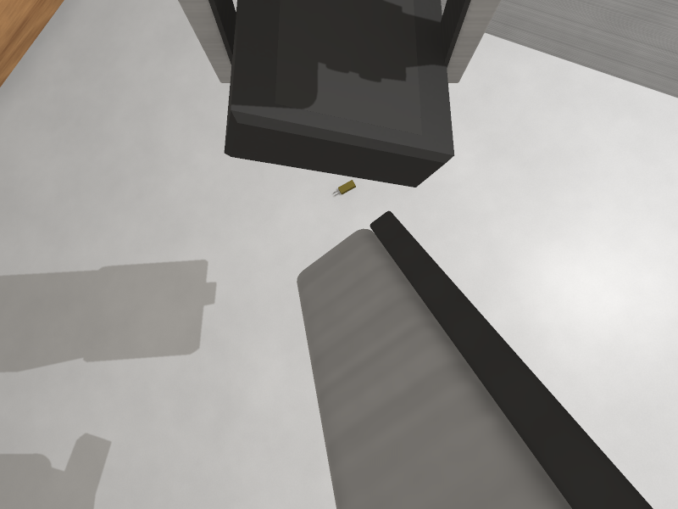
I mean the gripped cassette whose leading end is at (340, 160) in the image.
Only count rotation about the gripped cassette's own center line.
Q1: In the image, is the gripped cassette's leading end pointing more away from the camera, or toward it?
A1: Toward

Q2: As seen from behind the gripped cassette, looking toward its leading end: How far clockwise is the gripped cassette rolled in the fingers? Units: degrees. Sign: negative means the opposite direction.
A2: -20

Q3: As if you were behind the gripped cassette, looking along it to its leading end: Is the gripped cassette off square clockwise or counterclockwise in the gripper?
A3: Counterclockwise

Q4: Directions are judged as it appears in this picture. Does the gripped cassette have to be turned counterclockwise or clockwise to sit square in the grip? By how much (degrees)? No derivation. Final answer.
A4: Counterclockwise, 20°
